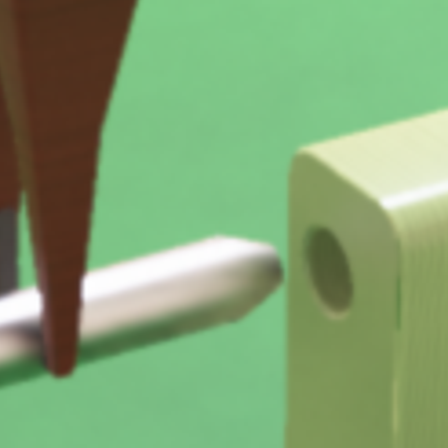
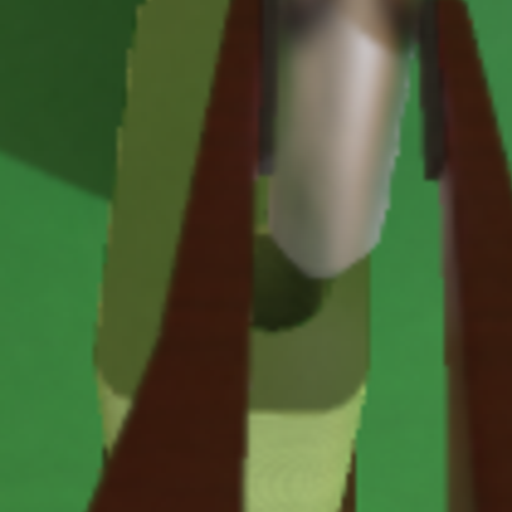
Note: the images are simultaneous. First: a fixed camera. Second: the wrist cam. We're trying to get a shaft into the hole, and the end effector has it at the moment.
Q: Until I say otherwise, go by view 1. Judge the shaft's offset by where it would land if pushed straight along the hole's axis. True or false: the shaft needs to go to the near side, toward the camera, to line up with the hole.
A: True
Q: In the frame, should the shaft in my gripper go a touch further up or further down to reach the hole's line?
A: down
